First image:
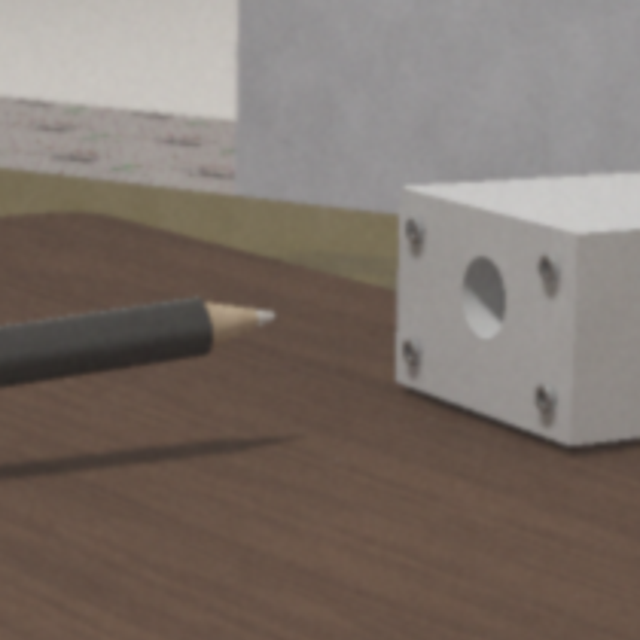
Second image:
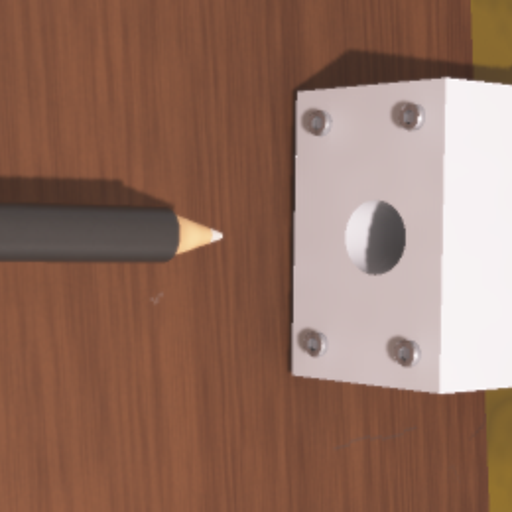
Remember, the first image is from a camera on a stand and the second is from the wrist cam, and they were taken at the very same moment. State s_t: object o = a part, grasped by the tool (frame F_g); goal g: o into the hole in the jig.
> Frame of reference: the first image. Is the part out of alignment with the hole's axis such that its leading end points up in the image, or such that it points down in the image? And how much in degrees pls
3° up
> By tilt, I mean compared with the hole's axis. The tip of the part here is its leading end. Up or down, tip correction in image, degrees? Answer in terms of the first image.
Down 3°
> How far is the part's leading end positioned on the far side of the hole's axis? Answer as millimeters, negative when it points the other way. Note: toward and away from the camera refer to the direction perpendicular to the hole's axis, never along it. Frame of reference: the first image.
0.1
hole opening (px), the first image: [483, 297]
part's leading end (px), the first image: [272, 316]
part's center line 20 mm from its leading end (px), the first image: [133, 337]
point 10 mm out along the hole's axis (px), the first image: [422, 302]
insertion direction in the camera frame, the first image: [0.81, -0.04, 0.59]
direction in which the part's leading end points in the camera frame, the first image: [0.81, -0.10, 0.58]
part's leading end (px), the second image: [221, 235]
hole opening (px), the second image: [375, 237]
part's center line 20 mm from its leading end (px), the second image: [107, 233]
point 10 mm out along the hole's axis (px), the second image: [331, 237]
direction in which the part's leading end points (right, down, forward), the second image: [0.85, 0.01, 0.53]
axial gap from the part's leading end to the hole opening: 33.0 mm
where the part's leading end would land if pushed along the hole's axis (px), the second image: [374, 237]
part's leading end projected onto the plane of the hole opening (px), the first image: [483, 297]
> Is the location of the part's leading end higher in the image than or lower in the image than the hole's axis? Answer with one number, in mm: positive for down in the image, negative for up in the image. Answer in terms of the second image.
0.0
